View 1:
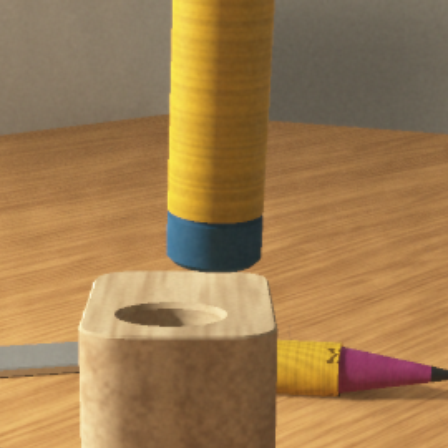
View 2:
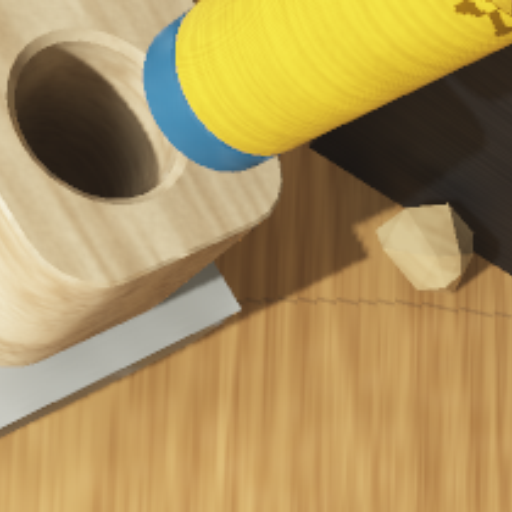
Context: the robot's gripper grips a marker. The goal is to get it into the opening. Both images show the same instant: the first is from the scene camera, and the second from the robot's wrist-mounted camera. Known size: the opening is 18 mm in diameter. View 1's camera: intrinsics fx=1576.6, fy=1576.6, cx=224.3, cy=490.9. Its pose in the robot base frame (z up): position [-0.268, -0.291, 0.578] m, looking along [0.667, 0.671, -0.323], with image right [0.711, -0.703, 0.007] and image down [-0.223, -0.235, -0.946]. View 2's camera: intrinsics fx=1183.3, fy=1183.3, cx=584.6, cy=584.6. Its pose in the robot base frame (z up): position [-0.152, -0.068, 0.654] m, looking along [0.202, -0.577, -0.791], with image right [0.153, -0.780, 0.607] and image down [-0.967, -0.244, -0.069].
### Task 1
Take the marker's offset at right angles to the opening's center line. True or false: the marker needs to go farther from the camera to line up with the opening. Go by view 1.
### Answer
True

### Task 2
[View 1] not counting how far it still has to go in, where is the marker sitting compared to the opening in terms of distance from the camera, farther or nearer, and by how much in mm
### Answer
nearer, 4.6 mm

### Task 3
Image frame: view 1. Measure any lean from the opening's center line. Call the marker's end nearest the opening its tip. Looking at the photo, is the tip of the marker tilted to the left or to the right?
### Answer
To the left.

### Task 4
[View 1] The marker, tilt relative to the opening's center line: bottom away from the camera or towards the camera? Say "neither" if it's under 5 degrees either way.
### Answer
away

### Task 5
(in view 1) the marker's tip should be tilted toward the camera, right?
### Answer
yes
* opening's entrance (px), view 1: (170, 313)
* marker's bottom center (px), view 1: (213, 259)
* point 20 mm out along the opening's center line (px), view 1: (170, 199)
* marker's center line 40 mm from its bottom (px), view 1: (223, 20)
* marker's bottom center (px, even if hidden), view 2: (211, 98)
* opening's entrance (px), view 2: (102, 117)
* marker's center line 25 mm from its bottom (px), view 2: (329, 27)
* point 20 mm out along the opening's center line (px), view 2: (159, 40)
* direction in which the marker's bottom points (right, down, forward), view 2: [-0.68, -0.03, 0.73]
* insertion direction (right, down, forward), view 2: [-0.61, 0.07, 0.79]
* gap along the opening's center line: 0.0105 m
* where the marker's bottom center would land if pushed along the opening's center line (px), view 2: (179, 133)
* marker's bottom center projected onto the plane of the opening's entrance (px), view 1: (213, 319)
